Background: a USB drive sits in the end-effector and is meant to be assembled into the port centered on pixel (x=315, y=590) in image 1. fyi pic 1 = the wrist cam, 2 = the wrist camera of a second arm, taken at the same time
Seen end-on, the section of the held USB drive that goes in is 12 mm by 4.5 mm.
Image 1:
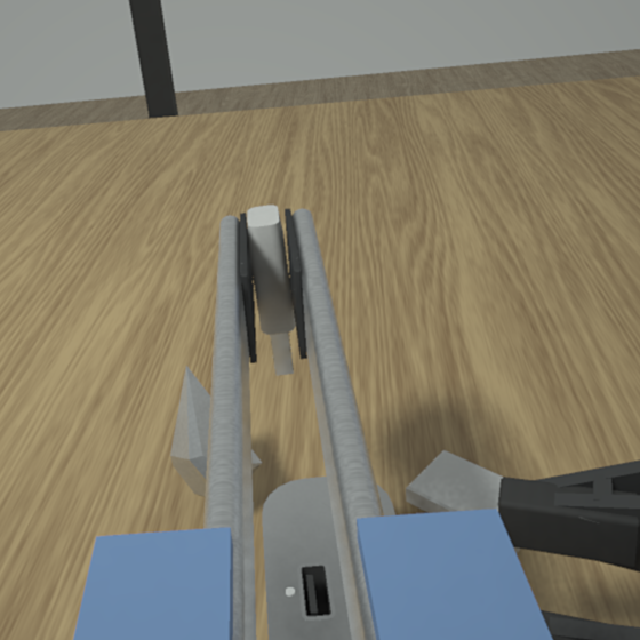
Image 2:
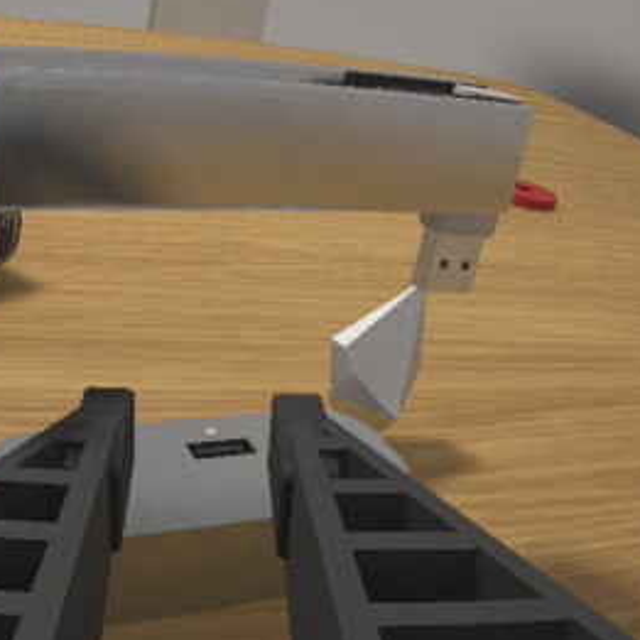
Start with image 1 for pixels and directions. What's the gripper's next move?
Shift the USB drive 2.0 mm right and 41.5 mm toward the camera. Then push it straight in.
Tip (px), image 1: (283, 362)
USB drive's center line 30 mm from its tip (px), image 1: (267, 250)
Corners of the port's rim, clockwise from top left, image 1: (300, 567), (324, 565), (331, 615), (306, 617)
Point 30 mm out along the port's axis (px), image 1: (305, 483)
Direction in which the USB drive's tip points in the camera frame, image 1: [0.15, 0.90, 0.41]
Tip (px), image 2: (440, 288)
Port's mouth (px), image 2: (221, 448)
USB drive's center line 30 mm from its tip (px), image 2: (479, 137)
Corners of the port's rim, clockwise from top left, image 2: (184, 443), (246, 437), (258, 453), (194, 460)
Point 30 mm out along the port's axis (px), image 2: (249, 301)
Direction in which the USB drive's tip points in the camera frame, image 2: [-0.17, 0.91, 0.37]
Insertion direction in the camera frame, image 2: [-0.15, 0.90, 0.41]
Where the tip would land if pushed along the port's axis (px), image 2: (401, 424)
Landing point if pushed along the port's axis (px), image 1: (293, 459)

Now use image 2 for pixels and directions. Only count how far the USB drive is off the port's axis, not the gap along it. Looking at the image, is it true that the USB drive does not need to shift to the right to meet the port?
Yes

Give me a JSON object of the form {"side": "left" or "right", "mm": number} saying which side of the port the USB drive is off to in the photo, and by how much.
{"side": "right", "mm": 32.9}
